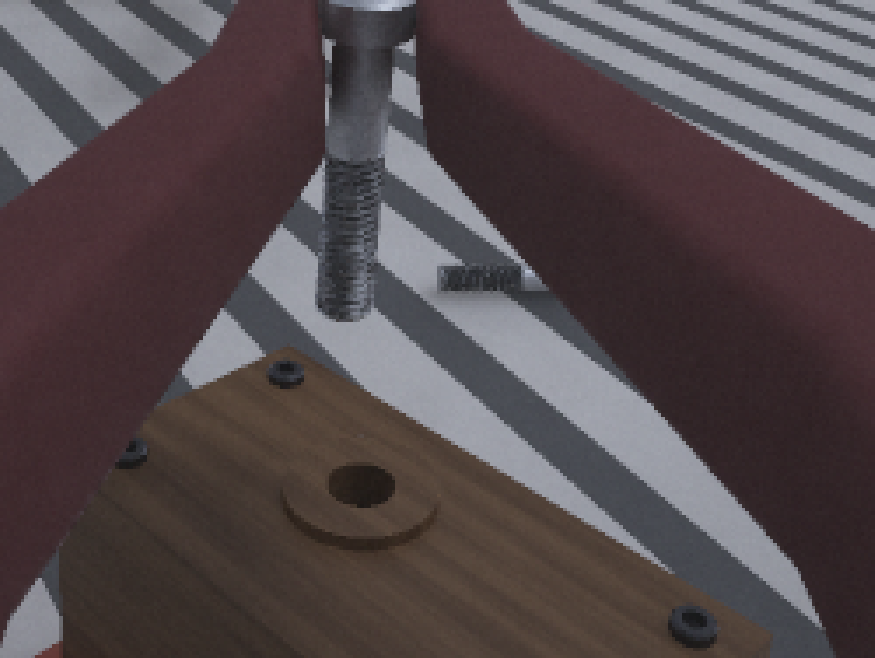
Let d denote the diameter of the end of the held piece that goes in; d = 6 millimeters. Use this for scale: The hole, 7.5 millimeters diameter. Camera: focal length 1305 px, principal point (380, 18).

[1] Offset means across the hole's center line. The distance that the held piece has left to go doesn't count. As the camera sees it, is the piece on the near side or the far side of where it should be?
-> the near side
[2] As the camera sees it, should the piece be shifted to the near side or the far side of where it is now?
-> the far side
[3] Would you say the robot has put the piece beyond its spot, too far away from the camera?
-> No
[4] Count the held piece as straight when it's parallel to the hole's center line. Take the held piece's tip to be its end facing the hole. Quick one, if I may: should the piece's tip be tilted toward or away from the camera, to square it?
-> Toward
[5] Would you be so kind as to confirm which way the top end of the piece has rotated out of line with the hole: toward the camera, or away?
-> Toward
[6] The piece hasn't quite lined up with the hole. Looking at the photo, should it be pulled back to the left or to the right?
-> It should be pulled back to the right.
